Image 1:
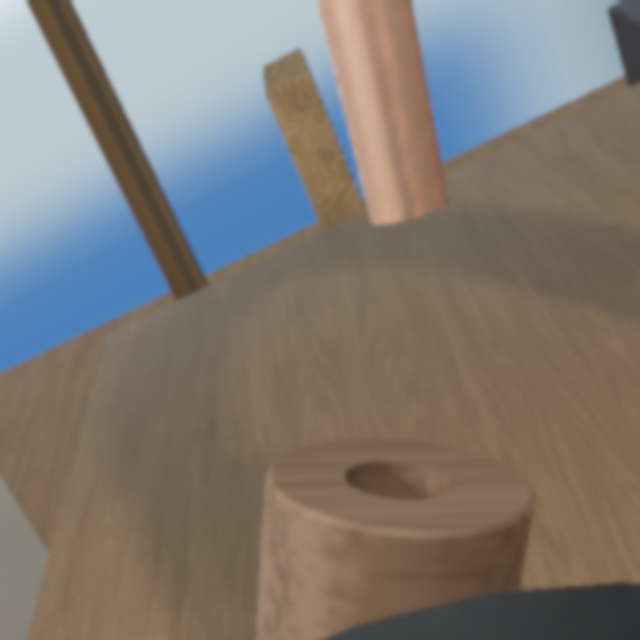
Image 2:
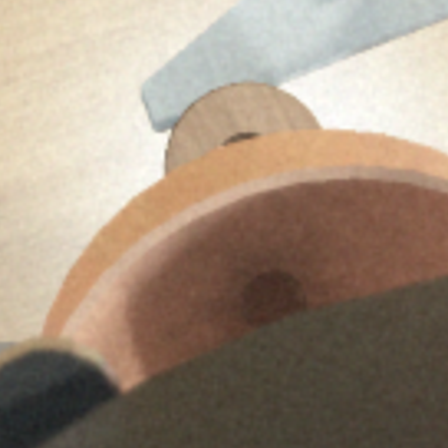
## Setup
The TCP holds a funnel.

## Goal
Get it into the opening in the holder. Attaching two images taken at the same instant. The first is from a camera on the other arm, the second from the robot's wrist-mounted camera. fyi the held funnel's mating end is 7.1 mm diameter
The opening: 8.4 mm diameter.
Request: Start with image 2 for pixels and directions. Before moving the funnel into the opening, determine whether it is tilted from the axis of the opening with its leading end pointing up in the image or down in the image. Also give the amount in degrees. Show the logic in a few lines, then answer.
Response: Leading end at (225, 171)
30 mm back along its center line: (253, 248)
If it were straight, that would be at (226, 146)
The difference has a component of 100.8 px down in the image
At about 11.01 px/mm, that's 100.8 / 11.01 = 9.2 mm
Its rear end leans asin(9.2 / 30) = 18° that way, so its leading end points up in the image
So: up, 18°
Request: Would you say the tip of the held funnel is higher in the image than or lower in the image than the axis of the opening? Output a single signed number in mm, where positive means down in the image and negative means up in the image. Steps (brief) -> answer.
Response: Leading end at (225, 171), opening at (247, 166)
Gap along the axis ≈ 19.5 mm
Pushed straight in, it lands at (225, 182)
Its miss has a component of 16.1 px down in the image
Scale that way ≈ 8.22 px/mm
Offset = 16.1 / 8.22 = 2.0 mm
So: 2.0
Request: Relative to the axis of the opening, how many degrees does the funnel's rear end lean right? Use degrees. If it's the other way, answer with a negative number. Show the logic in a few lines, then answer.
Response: Leading end at (225, 171)
30 mm back along its center line: (253, 248)
If it were straight, that would be at (226, 146)
The difference has a component of 28.3 px right
At about 10.91 px/mm, that's 28.3 / 10.91 = 2.6 mm
Its rear end leans asin(2.6 / 30) = 5° that way, so its leading end points left
So: 5
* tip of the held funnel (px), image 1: (409, 211)
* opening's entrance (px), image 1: (399, 479)
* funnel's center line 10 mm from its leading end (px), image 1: (378, 66)
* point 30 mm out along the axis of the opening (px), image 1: (448, 54)
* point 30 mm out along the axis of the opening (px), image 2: (251, 144)
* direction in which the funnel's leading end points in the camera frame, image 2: [-0.03, -0.35, 0.94]
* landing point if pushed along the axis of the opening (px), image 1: (382, 465)
